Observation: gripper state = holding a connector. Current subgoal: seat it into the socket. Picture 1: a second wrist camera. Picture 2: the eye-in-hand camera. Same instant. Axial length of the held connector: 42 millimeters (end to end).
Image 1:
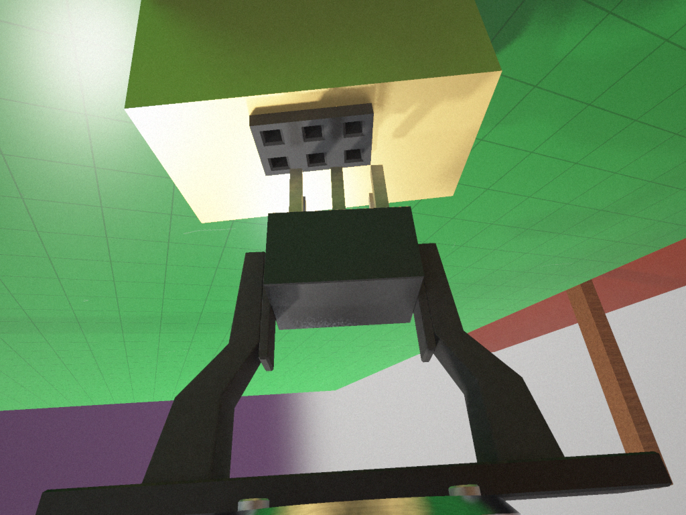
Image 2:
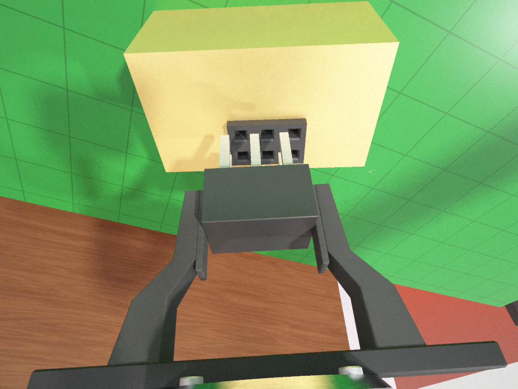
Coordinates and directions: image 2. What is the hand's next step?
Swing the connector's tail end 3° to the left and 9° toward the viewer, pivoting on its leading end. Move the connector 5.6 mm to the right and 7.1 mm away from the viewer. Then push it straight in.

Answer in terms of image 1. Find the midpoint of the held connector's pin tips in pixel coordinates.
[336, 185]

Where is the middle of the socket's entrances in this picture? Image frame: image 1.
[315, 147]

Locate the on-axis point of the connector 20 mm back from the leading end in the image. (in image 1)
[340, 236]

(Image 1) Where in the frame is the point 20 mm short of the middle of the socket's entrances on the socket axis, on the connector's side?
[321, 202]

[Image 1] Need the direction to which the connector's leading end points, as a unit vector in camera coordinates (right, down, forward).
[-0.06, -0.83, 0.56]

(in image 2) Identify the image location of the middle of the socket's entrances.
[267, 145]

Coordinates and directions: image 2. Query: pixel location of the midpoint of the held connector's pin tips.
[254, 147]

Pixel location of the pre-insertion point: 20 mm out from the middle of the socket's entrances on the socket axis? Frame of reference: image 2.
[268, 175]

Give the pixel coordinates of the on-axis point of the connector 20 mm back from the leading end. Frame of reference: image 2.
[257, 185]

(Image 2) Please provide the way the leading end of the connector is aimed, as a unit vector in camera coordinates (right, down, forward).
[-0.06, -0.83, 0.56]

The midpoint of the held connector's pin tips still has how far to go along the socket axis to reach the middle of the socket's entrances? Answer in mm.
9.6 mm

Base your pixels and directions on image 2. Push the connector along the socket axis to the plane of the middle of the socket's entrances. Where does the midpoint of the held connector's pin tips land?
[254, 133]

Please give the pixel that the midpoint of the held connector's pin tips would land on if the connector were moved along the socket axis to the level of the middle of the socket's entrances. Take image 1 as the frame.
[333, 160]

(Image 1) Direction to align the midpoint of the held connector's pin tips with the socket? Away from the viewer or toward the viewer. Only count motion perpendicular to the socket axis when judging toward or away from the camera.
Toward

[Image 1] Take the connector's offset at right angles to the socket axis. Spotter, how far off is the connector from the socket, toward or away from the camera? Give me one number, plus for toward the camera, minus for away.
-7.3 mm
